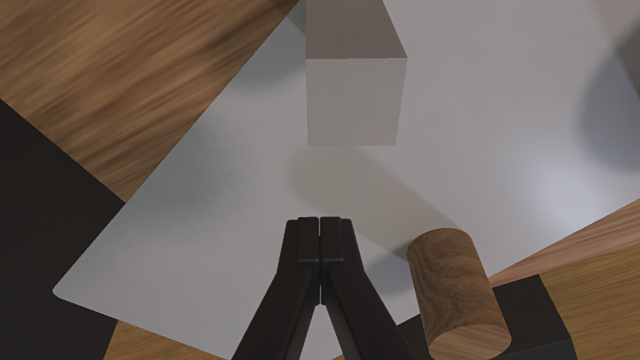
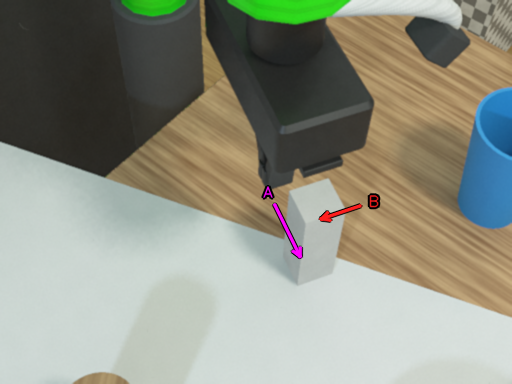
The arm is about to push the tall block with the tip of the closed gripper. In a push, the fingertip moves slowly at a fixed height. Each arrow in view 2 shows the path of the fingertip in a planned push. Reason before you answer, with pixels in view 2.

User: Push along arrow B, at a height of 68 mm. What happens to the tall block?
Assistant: Center of mass: (312, 234)
Path: (360, 205) to (321, 218)
The push is 68 mm up, and the edge of the base is 15 mm past the center of mass.
Tipping takes table friction over about 0.2, and most tables have more.
Answer: It starts to tip over.
